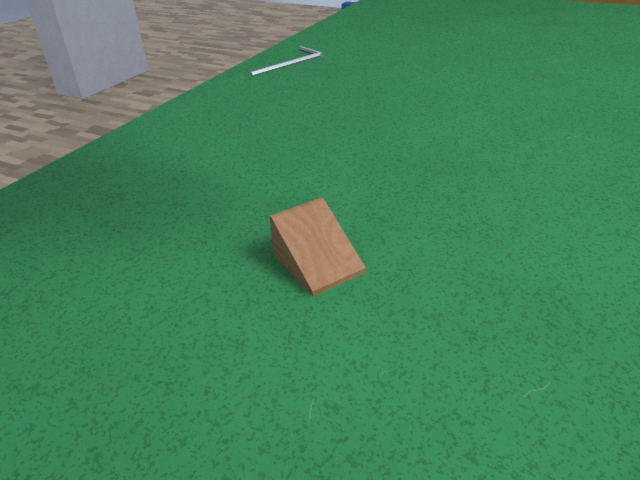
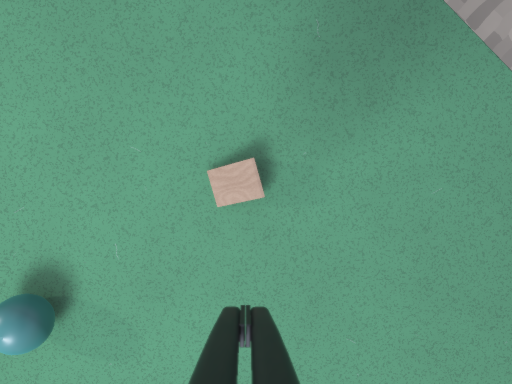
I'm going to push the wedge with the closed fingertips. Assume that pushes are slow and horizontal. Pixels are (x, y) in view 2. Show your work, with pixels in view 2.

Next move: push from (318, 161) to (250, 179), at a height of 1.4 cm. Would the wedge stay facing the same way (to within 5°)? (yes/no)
Center of mass: (241, 181)
The line of the push goes through the center of mass.
That leaves almost no lever to turn it.
Answer: yes
